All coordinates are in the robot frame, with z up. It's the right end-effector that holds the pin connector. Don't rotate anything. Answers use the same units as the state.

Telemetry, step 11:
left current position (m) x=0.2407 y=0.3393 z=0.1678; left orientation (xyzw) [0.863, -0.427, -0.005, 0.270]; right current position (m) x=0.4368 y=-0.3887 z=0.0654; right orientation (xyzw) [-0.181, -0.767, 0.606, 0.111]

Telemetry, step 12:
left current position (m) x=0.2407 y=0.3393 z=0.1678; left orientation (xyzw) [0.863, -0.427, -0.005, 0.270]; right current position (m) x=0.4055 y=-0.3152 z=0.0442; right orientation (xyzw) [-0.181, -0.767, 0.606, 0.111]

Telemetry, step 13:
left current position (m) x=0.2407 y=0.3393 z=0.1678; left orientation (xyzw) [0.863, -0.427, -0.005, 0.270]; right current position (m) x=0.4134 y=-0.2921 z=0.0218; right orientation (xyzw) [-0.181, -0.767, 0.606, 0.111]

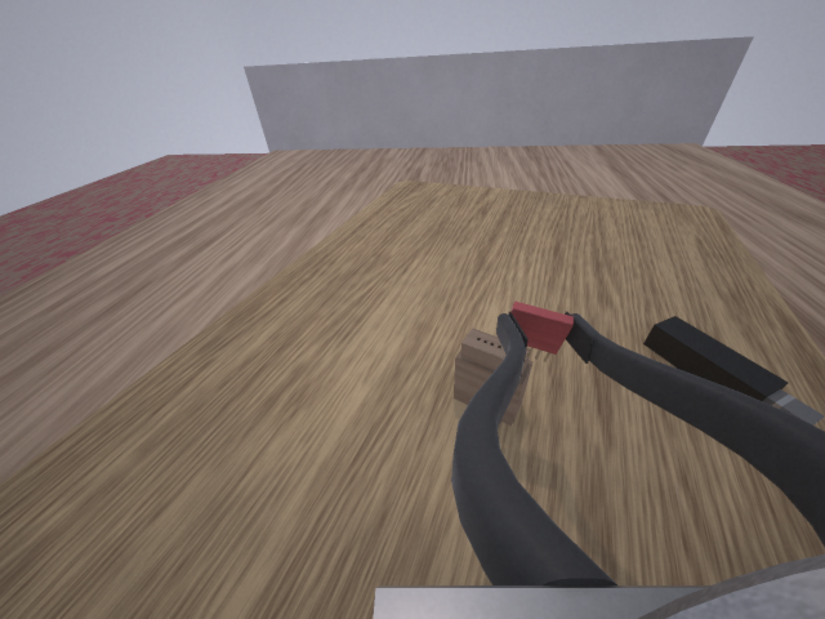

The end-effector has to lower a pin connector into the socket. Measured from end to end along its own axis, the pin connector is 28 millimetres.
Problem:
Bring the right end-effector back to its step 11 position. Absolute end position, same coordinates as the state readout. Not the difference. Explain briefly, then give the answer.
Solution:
Now at x=0.4134 y=-0.2921 z=0.0218
Move by x=0.0234 y=-0.0966 z=0.0436
x: 0.4134 + 0.0234 = 0.4368
y: -0.2921 - 0.0966 = -0.3887
z: 0.0218 + 0.0436 = 0.0654
=> x=0.4368 y=-0.3887 z=0.0654
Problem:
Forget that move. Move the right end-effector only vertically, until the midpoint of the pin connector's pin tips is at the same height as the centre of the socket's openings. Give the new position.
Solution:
x=0.4134 y=-0.2921 z=0.0186
